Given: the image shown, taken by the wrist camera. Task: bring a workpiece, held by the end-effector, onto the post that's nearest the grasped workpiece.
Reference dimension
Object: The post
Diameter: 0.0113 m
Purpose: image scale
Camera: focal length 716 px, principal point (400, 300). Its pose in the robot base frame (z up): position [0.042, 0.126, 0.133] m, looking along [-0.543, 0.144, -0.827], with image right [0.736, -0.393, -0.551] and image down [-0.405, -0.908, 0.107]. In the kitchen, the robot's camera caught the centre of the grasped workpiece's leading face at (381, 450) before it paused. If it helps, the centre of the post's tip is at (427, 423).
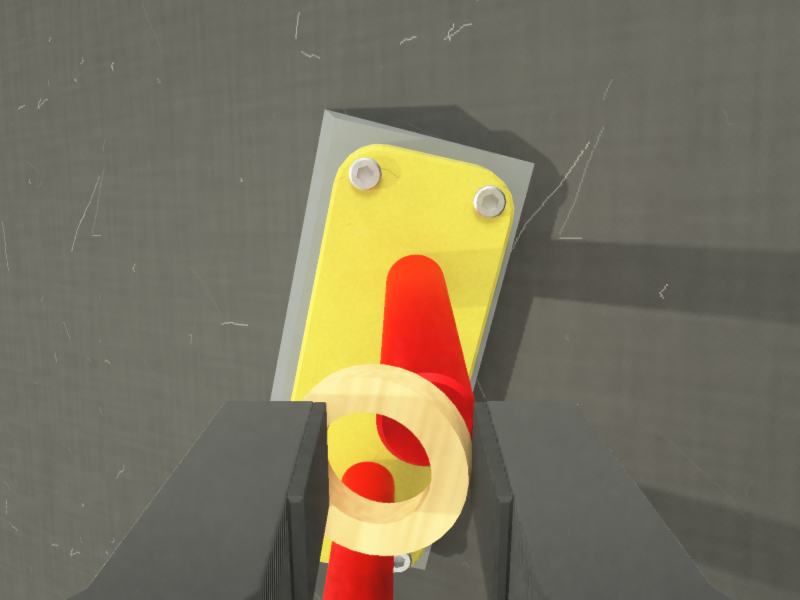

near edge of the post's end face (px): (427, 381)
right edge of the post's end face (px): (472, 422)
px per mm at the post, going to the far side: 8.4
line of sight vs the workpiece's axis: 30°
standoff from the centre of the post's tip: 2.3 mm
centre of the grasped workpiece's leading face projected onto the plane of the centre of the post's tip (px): (381, 440)
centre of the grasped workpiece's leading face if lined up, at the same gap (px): (428, 432)
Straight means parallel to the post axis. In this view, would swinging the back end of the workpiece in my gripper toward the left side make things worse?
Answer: Yes
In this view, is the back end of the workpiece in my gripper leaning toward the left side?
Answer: Yes
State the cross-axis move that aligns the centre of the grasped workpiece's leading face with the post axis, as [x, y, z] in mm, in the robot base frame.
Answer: [4.8, -0.2, -2.5]
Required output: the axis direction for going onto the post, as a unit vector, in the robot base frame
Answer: [-0.41, 0.39, -0.83]
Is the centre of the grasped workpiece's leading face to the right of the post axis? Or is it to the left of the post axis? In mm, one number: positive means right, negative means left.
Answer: -5.0
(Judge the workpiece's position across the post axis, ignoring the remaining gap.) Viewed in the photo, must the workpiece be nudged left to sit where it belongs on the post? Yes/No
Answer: No
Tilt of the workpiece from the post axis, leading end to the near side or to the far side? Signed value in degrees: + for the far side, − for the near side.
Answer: 1
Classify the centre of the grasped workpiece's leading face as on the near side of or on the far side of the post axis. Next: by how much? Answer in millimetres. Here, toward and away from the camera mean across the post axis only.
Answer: far side, 2.0 mm
